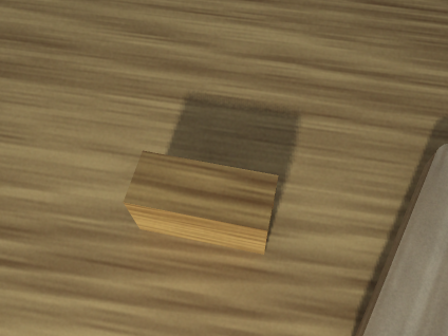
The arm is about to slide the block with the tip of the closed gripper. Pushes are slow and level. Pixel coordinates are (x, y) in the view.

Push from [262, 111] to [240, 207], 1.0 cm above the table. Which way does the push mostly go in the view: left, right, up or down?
down

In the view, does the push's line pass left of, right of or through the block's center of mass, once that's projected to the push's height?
Right of it

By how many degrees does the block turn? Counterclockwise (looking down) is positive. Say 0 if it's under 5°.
-28
